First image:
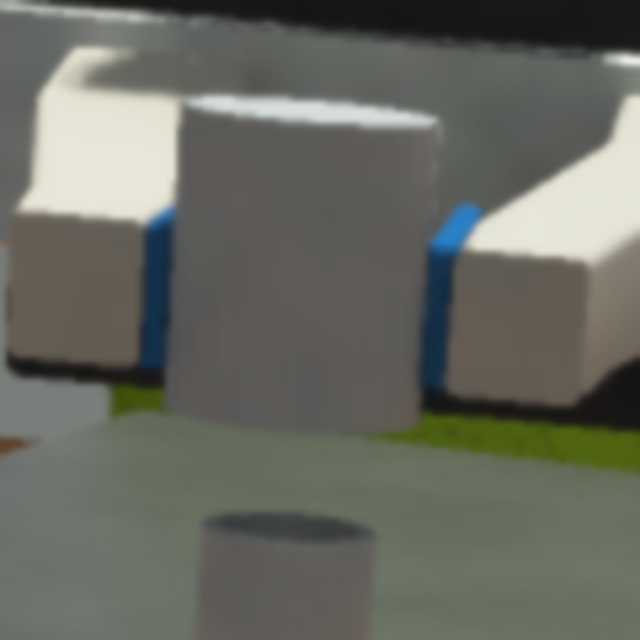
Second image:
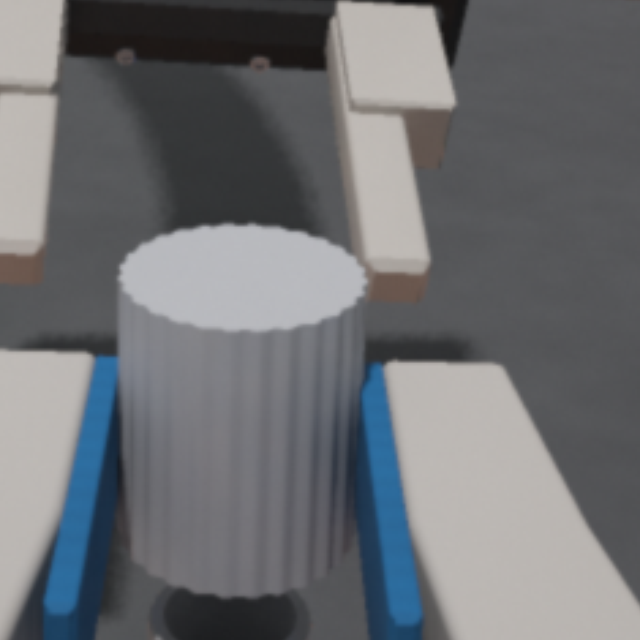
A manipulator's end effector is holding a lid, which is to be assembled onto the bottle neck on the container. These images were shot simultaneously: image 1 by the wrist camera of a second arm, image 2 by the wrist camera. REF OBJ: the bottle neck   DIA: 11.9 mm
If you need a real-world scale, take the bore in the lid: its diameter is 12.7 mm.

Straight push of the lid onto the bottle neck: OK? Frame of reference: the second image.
Yes. It's lined up and straight, so guide it straight on.
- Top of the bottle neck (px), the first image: (289, 526)
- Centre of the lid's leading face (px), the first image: (291, 413)
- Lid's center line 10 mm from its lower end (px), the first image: (300, 260)
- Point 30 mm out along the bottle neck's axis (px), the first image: (317, 63)
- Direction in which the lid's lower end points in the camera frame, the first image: [-0.08, 0.93, 0.35]
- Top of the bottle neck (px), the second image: (230, 613)
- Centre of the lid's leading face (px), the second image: (236, 523)
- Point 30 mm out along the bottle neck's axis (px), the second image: (239, 233)
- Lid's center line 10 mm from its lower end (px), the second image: (239, 398)
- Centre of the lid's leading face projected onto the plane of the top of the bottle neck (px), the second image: (234, 613)
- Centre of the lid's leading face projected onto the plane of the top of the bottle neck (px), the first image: (284, 526)
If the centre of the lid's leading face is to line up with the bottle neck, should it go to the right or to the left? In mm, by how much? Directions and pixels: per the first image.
0 mm
